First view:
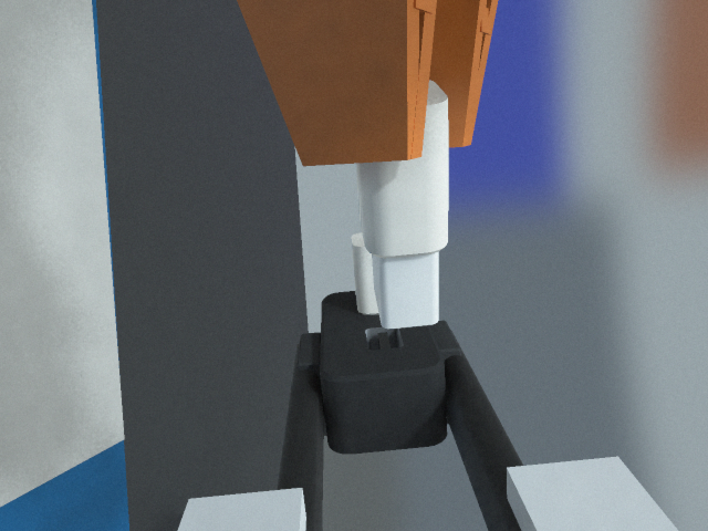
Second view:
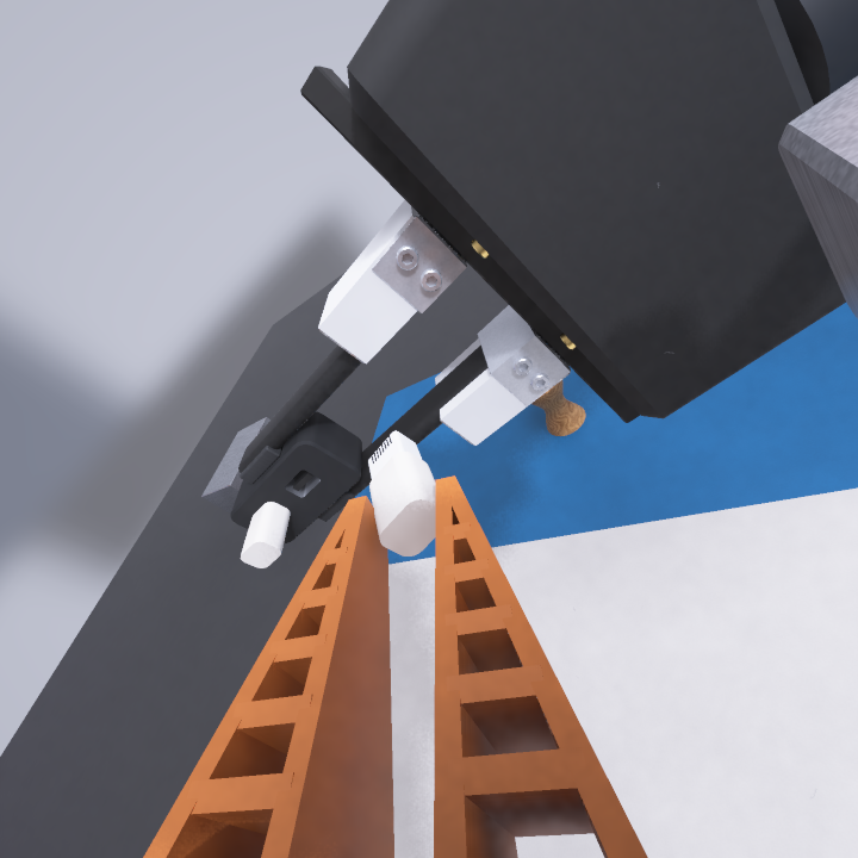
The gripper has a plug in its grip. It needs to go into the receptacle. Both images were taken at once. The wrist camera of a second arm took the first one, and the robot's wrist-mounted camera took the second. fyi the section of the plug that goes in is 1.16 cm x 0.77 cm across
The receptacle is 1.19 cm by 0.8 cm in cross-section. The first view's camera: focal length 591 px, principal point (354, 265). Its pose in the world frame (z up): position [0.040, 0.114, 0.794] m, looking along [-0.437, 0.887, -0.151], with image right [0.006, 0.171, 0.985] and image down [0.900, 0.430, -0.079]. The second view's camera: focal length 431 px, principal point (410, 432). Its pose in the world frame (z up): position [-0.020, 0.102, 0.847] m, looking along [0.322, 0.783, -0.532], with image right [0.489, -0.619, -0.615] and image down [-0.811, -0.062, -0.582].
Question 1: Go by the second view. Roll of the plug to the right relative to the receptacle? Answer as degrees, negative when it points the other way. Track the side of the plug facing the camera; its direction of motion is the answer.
-1

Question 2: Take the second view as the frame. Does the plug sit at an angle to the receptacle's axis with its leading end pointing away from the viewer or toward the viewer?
away

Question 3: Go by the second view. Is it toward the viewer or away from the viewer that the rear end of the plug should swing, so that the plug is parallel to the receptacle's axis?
away
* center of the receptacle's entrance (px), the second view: (302, 484)
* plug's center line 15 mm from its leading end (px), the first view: (401, 206)
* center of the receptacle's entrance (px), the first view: (383, 337)

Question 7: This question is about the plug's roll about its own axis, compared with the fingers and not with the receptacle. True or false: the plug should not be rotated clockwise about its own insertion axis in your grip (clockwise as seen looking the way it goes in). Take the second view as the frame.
False
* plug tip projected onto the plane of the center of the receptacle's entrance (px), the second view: (390, 396)
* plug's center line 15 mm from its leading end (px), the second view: (402, 486)

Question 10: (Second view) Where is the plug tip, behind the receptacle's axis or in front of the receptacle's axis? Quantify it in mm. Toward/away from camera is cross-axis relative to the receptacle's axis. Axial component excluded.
40.5 mm in front

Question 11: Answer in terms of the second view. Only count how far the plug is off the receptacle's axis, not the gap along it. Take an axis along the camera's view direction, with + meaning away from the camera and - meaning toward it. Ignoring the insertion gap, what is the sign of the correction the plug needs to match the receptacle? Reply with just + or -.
+
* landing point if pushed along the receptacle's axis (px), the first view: (414, 467)
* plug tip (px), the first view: (404, 304)
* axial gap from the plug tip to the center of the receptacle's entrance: 27.2 mm
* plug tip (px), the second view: (392, 453)

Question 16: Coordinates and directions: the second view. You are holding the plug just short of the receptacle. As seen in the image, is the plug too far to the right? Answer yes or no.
Yes

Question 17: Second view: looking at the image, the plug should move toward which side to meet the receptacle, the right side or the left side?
the left side

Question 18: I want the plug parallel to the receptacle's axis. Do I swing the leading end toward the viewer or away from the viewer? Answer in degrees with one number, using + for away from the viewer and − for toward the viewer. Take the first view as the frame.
-11

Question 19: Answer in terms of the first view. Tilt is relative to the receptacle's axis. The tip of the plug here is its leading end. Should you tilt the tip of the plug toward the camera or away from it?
toward
